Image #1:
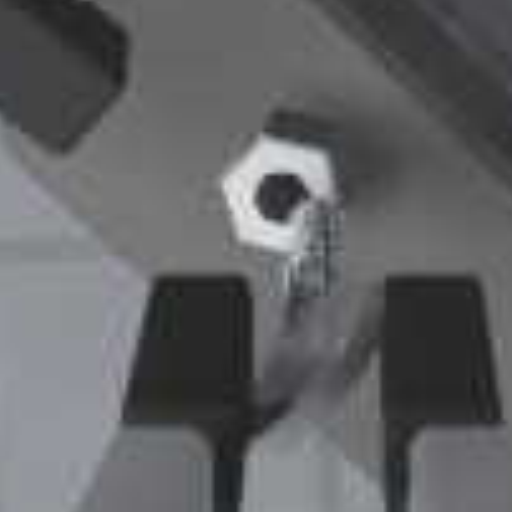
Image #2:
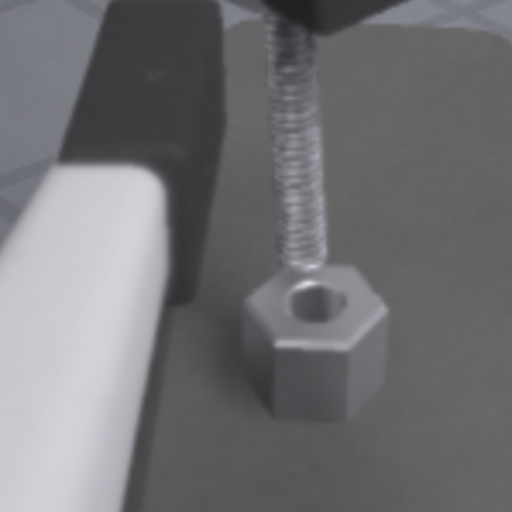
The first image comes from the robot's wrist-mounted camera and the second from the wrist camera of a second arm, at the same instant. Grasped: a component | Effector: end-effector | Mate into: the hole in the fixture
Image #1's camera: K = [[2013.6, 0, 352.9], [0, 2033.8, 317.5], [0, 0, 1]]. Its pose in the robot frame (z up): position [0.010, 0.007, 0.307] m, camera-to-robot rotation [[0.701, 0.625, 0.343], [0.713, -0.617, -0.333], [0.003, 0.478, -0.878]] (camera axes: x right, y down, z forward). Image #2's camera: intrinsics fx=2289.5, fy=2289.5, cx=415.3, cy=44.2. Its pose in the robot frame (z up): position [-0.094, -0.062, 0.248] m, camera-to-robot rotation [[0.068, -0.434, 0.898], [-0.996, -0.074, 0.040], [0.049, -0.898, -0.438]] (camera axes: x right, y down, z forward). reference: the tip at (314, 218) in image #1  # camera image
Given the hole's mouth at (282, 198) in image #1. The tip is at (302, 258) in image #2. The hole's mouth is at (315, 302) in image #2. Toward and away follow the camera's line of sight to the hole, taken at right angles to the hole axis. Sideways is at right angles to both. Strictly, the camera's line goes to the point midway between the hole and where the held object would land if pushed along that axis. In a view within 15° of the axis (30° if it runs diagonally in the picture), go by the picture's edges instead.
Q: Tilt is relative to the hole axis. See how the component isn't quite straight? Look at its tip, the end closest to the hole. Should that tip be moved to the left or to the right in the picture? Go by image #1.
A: Right
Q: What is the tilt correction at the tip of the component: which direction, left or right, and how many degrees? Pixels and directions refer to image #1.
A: Right, 6°
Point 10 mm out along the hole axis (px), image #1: (265, 239)
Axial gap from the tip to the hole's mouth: 2.0 mm
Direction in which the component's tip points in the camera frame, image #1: [0.00, -0.39, 0.92]
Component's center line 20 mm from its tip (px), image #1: (309, 312)
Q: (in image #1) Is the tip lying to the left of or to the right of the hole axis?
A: Right
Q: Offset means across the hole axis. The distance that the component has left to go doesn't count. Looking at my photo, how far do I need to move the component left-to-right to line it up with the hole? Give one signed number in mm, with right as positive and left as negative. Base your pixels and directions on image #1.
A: -3.2 mm
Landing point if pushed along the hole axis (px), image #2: (301, 277)
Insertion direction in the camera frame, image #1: [0.10, -0.39, 0.92]
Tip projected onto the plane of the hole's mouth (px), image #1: (317, 210)
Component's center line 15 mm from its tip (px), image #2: (293, 96)
